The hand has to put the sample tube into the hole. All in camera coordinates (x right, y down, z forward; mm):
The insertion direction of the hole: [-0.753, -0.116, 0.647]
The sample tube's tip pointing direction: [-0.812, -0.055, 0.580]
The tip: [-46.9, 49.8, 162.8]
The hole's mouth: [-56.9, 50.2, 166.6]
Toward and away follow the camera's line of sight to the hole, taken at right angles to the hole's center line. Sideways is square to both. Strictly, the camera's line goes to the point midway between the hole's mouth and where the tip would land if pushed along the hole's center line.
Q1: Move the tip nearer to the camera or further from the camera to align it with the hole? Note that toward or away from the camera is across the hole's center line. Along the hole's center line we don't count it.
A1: nearer
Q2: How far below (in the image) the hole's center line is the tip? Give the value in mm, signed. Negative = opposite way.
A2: -3
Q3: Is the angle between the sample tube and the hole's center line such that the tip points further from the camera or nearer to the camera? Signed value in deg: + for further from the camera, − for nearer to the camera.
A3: -2.1
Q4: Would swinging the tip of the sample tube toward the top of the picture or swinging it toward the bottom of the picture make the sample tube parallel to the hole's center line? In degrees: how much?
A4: up, 5.8°
